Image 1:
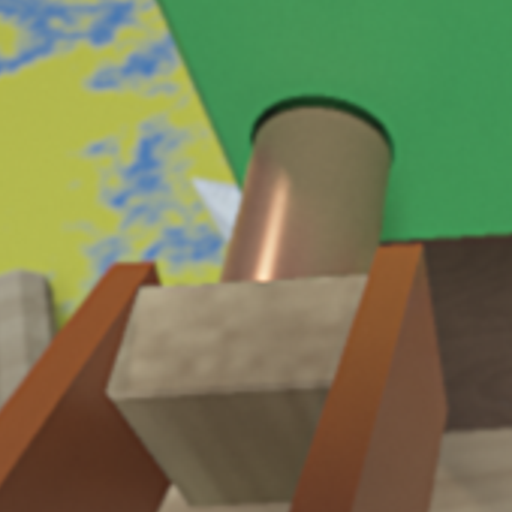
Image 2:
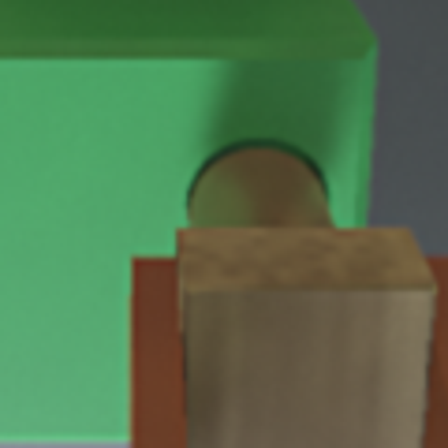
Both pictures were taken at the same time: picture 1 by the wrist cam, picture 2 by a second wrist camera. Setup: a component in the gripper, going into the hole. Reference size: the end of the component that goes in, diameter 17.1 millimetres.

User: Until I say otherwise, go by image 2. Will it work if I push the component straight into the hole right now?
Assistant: Yes. It's lined up and straight, so guide it straight in.
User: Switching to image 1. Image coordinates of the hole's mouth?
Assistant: [323, 146]
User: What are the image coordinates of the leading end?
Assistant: [323, 157]
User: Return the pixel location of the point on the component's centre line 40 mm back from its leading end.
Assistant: [267, 435]
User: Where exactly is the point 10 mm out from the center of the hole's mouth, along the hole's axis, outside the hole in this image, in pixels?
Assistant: [312, 204]
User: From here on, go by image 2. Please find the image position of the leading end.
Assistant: [257, 212]
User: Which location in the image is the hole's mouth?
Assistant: [258, 205]
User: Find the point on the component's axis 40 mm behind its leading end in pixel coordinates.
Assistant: [302, 388]
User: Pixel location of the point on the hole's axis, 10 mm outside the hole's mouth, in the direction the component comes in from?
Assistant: [266, 239]
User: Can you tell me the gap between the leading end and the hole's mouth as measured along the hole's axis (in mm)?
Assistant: 2.0 mm
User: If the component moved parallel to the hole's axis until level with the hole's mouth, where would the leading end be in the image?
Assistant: [255, 206]
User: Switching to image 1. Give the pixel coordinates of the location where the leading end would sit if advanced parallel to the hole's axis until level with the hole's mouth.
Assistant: [325, 145]
